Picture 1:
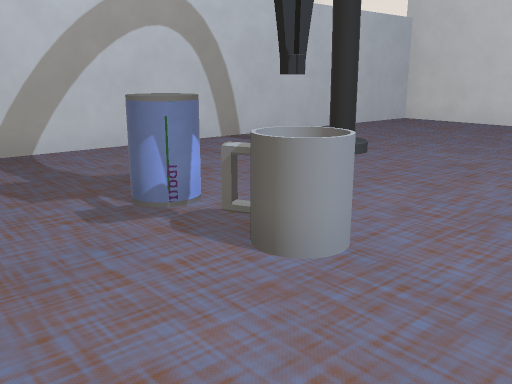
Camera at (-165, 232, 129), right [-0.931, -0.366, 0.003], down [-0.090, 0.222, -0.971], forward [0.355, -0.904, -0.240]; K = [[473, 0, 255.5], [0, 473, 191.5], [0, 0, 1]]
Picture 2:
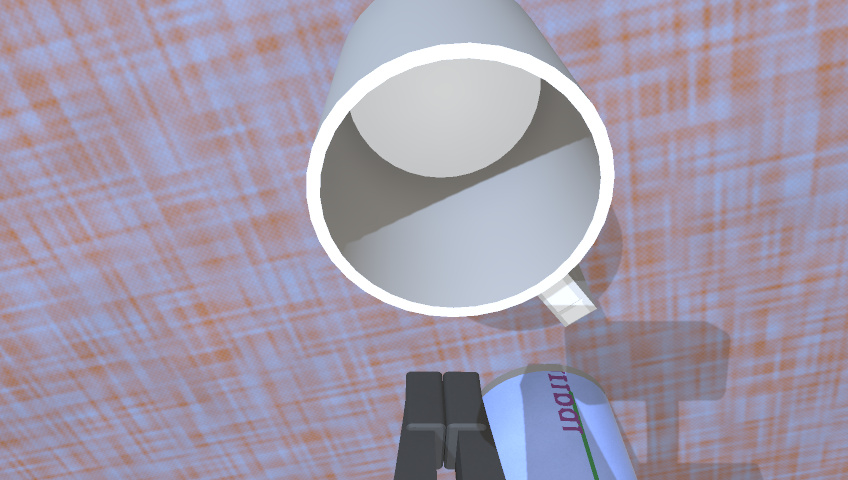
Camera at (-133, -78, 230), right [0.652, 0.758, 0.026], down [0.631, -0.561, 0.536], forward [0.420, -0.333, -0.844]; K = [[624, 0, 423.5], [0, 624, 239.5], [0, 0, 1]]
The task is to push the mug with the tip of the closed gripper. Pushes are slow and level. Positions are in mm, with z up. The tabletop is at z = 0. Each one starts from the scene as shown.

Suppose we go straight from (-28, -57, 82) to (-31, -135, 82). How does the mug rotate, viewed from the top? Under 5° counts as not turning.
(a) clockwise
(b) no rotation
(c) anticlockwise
a

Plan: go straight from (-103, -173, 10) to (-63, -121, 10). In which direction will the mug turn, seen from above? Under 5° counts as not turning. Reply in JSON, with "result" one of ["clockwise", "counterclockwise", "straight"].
{"result": "straight"}

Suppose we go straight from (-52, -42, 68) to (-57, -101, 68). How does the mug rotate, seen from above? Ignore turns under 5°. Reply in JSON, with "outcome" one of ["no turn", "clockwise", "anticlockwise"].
{"outcome": "no turn"}

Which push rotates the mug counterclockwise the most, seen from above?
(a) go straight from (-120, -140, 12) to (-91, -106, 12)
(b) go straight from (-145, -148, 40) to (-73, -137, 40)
(b)
